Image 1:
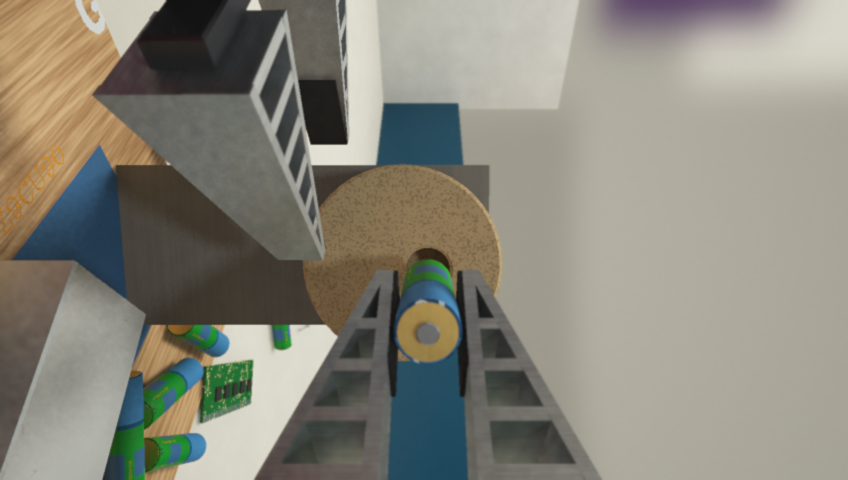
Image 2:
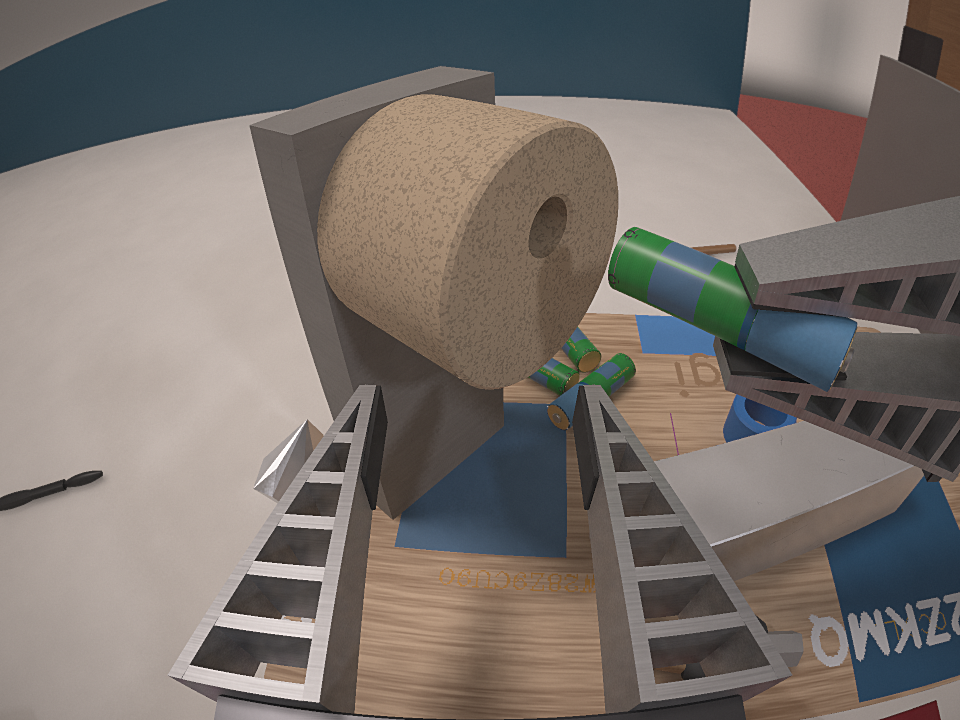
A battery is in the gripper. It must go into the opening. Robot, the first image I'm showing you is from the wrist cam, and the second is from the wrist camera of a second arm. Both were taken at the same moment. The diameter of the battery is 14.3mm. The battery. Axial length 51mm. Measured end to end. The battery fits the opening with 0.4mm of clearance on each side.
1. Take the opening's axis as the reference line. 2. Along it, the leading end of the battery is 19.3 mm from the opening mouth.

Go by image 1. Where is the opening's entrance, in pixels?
(427, 270)

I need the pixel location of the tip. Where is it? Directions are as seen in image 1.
(427, 282)

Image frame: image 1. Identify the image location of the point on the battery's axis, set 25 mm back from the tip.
(427, 302)

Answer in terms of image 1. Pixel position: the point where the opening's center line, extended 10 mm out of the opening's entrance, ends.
(427, 276)

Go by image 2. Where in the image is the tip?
(624, 257)

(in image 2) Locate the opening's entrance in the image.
(551, 229)

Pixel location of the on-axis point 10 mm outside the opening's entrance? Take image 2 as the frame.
(588, 243)

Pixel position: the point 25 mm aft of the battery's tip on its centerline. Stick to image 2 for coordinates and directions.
(730, 303)

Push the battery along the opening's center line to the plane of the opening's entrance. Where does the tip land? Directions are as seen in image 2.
(551, 229)

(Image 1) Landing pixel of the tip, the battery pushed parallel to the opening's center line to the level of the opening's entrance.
(427, 270)

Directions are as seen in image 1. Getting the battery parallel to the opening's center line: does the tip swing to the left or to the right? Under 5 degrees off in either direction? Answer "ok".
ok

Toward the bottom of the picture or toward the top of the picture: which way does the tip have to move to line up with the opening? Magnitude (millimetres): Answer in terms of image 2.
0 mm
